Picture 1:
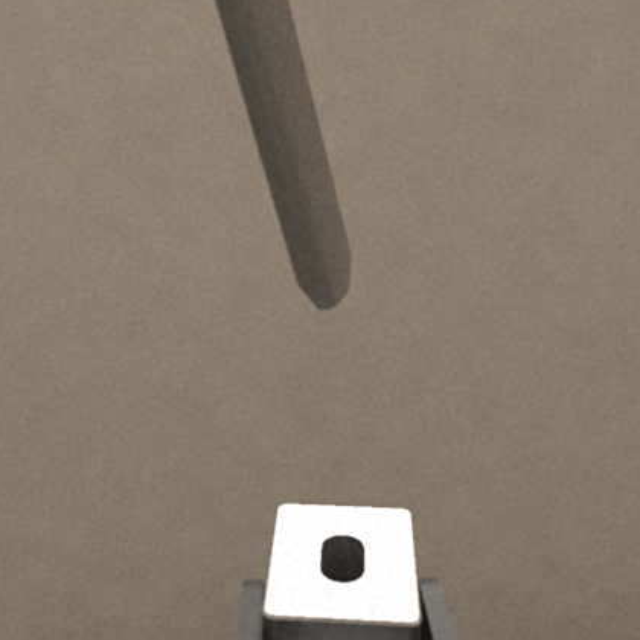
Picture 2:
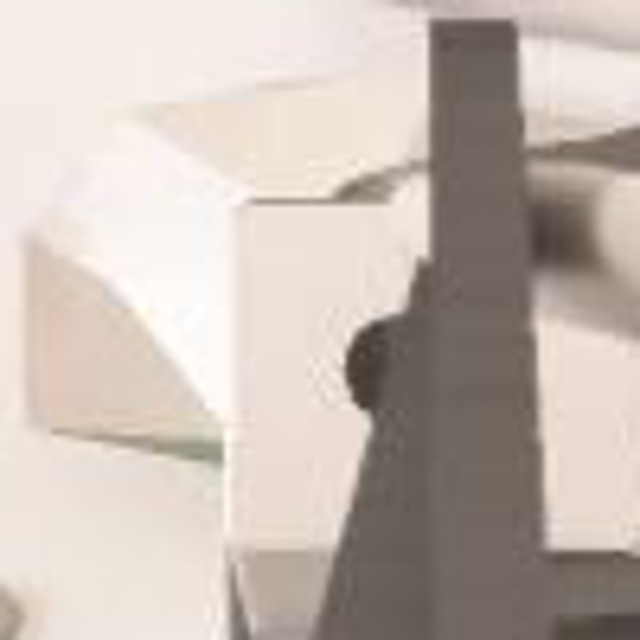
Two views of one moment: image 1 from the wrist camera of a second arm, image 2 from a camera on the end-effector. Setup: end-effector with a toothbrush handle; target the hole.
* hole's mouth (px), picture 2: (435, 369)
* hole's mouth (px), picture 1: (342, 557)
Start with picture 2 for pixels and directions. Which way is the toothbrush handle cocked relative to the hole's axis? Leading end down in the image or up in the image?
up
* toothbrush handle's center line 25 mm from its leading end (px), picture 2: (529, 247)
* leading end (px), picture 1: (332, 298)
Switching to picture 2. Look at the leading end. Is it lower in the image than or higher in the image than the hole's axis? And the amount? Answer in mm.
2.1 mm lower
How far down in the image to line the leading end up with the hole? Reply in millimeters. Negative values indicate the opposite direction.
-2.1
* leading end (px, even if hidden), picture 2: (464, 241)
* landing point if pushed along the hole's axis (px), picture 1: (326, 562)
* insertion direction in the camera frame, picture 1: [0.01, 0.88, 0.47]
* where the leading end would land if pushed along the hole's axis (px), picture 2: (455, 406)
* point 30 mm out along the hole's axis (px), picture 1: (349, 358)
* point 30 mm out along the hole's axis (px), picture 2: (439, 238)
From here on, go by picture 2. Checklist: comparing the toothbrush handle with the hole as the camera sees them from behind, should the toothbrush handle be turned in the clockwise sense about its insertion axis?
No
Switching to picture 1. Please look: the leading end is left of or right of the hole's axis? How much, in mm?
2.1 mm left
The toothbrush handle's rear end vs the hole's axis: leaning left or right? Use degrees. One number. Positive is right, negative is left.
-15
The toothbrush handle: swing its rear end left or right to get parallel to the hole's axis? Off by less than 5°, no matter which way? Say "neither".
right
